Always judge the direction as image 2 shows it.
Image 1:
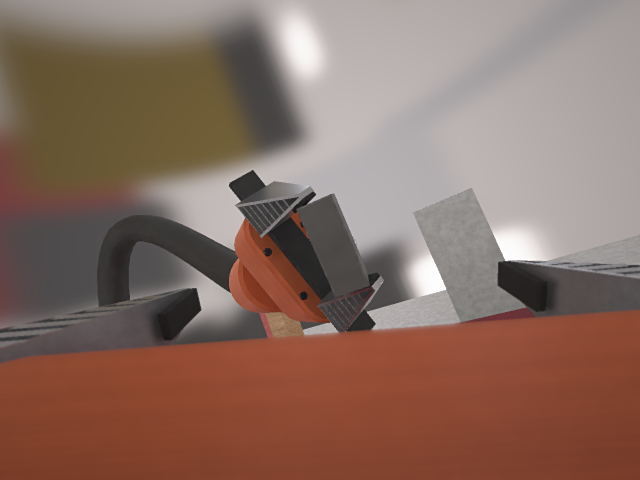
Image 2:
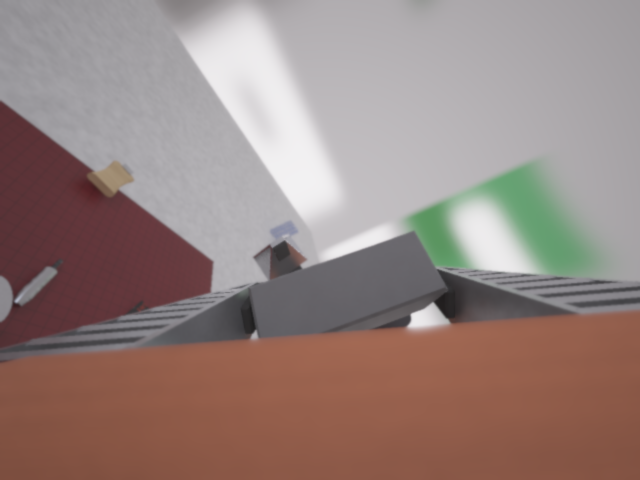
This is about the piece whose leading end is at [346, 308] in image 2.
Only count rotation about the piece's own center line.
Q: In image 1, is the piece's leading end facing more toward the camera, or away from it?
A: toward

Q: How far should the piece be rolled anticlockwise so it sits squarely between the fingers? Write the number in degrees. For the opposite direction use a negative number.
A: -15

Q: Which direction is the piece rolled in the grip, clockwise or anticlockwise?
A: anticlockwise
